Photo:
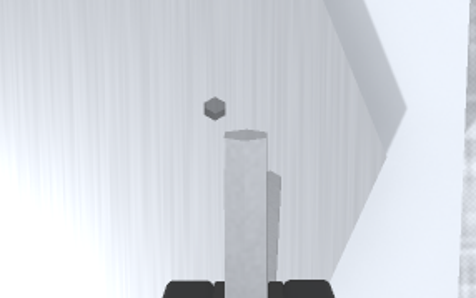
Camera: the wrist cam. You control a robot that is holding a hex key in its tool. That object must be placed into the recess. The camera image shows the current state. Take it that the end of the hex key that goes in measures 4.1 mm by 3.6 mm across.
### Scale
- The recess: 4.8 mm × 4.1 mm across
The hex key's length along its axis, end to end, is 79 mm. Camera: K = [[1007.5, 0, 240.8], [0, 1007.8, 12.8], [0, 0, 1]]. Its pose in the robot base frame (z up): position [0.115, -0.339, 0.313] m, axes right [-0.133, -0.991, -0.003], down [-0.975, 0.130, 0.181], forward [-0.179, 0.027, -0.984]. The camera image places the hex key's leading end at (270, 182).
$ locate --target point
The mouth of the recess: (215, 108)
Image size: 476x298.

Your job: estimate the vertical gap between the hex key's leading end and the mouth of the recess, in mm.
29.2 mm
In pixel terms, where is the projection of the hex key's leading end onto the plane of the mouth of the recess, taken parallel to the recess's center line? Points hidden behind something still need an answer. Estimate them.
(266, 129)
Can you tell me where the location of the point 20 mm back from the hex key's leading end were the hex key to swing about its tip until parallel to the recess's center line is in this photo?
(273, 229)
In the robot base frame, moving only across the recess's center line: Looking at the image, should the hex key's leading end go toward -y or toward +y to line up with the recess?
+y
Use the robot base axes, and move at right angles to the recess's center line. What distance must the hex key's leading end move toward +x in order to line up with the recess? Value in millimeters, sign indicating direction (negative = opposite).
5.4
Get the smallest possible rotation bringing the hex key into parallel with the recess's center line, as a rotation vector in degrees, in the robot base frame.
[2, -4, 0]
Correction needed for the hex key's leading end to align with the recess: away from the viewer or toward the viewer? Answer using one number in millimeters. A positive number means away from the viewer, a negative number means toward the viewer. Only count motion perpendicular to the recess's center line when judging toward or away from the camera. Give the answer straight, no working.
-4.0
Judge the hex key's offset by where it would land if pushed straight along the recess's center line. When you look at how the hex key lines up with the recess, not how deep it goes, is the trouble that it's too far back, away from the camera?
Yes
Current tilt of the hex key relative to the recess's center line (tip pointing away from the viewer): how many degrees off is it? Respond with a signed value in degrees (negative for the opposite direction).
3
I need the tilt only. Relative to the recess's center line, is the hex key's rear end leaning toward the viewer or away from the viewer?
Toward
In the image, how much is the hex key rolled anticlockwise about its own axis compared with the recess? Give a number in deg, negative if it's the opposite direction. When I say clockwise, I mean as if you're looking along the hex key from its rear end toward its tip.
0
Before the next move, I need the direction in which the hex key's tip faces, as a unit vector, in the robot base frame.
[-0.07, -0.04, -1.00]
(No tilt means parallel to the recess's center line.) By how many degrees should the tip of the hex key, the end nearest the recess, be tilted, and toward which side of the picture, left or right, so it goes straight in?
3° to the left
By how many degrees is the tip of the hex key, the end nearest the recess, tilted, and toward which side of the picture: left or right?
3° to the right
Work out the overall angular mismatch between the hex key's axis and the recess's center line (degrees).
4°
